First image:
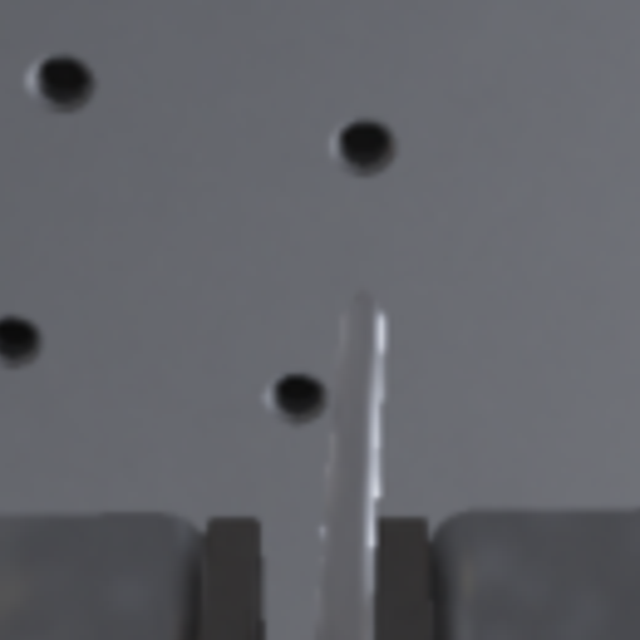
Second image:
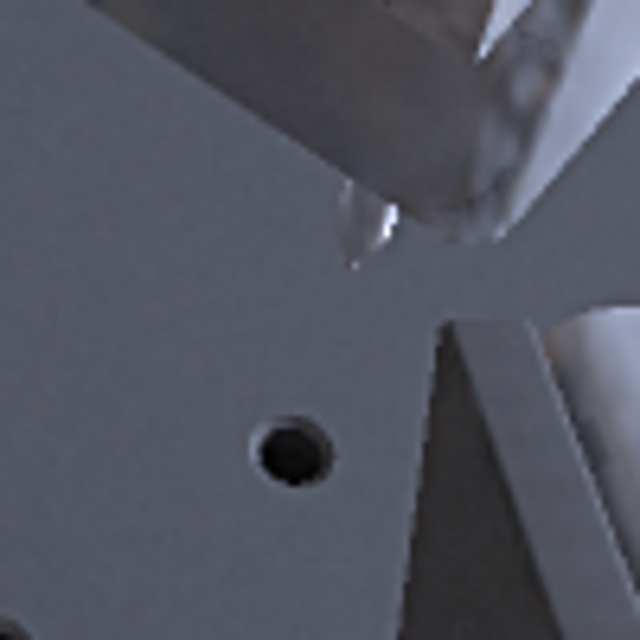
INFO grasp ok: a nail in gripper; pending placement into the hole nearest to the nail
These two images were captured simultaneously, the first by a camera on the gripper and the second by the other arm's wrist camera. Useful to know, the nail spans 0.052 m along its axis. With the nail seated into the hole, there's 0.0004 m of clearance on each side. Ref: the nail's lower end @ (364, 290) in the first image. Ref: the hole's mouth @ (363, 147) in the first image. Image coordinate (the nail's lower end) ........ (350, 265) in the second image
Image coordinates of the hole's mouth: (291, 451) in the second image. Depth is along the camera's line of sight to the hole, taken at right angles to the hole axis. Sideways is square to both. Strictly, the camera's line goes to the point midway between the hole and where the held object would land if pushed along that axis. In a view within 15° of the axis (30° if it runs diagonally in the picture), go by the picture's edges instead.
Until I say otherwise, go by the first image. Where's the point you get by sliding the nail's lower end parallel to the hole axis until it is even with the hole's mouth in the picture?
(363, 144)
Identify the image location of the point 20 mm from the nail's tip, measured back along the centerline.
(350, 503)
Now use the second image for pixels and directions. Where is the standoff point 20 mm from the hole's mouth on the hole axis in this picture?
(363, 236)
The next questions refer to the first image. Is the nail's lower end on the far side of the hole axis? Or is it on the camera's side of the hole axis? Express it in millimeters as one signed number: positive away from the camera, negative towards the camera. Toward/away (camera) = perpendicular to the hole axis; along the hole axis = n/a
-0.2
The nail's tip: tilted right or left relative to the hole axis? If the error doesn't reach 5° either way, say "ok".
ok
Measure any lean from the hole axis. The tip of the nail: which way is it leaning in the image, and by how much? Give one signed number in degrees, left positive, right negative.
-2°
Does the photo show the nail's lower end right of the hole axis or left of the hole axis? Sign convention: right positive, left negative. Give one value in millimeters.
0.0
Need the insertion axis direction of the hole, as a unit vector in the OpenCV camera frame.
[0.00, -0.52, 0.86]
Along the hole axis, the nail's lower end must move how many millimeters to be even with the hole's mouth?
17.3 mm
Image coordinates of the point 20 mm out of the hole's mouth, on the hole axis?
(363, 319)
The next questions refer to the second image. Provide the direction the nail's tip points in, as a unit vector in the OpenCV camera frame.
[0.04, 0.53, 0.85]
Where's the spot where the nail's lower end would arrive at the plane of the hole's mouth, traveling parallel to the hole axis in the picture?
(288, 449)
